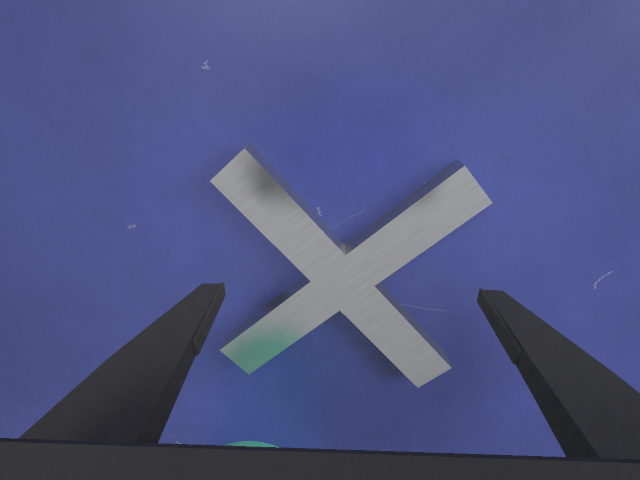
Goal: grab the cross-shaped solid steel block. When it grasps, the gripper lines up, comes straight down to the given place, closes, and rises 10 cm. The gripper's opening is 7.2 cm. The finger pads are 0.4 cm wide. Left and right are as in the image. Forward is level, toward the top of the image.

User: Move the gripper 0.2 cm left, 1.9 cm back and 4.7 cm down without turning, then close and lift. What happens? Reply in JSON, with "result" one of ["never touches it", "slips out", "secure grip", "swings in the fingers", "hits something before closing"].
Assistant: {"result": "secure grip"}
